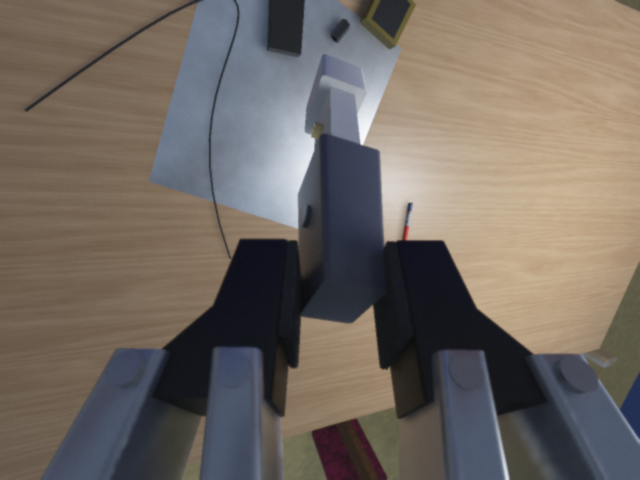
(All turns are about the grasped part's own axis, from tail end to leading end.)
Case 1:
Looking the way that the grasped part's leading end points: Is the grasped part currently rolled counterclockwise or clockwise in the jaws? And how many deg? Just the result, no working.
19 degrees clockwise

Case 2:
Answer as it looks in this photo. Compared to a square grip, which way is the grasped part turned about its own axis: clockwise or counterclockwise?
Clockwise
